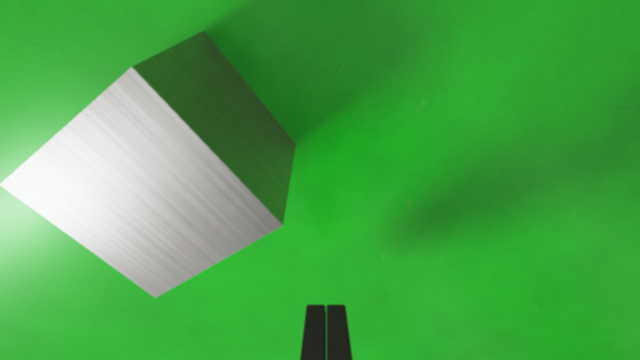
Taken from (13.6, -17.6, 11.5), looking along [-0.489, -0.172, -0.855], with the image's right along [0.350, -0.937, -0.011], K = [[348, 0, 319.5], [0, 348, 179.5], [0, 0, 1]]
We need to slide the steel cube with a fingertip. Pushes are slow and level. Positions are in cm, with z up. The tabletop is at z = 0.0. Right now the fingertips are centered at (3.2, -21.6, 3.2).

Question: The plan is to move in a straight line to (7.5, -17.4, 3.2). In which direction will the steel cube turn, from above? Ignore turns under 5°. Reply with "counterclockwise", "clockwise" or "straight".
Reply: counterclockwise
